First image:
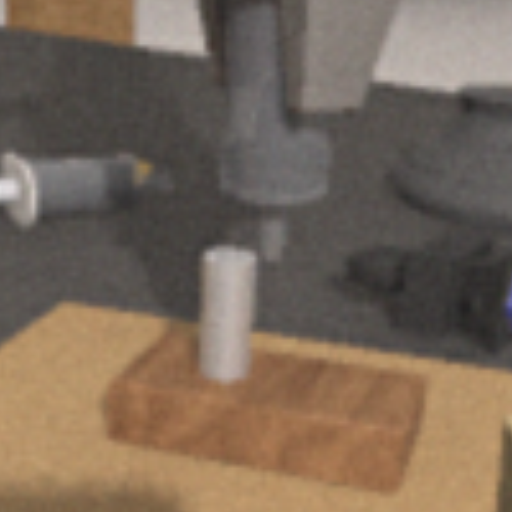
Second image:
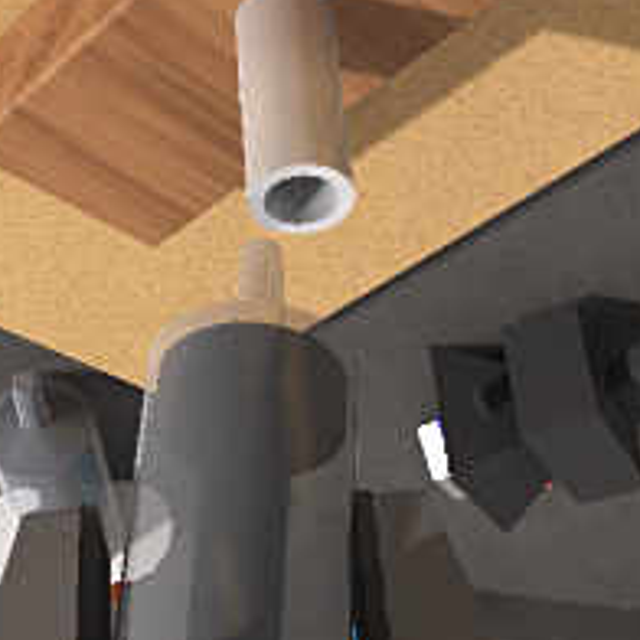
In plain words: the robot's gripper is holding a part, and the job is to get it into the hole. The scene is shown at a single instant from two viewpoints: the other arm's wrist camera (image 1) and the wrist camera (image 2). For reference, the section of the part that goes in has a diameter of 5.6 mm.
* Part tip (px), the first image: (271, 256)
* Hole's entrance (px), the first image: (230, 256)
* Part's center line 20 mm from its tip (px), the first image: (275, 169)
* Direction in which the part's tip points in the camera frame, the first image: [-0.01, 0.87, 0.50]
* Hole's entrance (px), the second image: (301, 200)
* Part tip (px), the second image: (262, 251)
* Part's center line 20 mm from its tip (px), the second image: (251, 395)
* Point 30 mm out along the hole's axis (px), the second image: (324, 445)
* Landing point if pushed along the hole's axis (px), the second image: (262, 247)
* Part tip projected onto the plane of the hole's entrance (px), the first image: (271, 258)
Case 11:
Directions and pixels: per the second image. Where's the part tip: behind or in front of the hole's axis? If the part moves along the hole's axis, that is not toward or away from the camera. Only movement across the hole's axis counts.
Behind
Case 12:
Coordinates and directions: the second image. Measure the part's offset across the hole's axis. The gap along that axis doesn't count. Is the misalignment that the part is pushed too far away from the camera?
Yes
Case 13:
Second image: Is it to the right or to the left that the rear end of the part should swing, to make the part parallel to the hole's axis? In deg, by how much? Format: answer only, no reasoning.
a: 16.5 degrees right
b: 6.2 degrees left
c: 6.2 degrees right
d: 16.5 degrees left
c
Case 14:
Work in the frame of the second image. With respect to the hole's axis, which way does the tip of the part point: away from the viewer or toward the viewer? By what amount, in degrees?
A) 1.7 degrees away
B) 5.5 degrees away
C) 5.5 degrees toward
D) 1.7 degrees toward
B
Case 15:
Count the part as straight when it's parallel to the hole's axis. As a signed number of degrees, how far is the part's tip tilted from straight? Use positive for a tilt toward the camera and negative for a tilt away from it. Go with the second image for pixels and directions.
-5.5°
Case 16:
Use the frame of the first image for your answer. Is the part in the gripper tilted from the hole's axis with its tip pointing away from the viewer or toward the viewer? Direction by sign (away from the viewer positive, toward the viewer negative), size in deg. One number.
8.3
